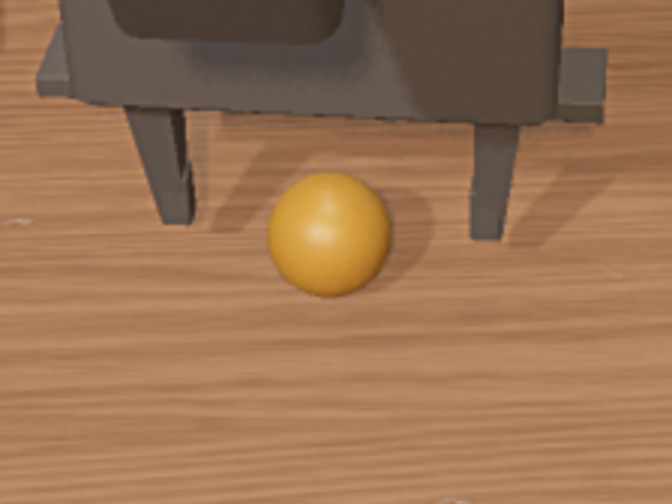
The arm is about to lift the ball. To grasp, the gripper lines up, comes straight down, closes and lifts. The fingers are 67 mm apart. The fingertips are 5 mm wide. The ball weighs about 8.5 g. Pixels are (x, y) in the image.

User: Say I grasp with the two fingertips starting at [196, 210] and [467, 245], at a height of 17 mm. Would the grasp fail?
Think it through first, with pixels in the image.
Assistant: Way in: clear.
The fingers overlap it by 13 mm from their tips.
Width at the pads: 28 mm
Once gripped, the pads press on it about 10° from head-on.
Weight: about 8.5 g
Center of mass: [329, 234], 1 mm horizontally from the middle of where it's gripped
The pads can hold that.
Answer: No.
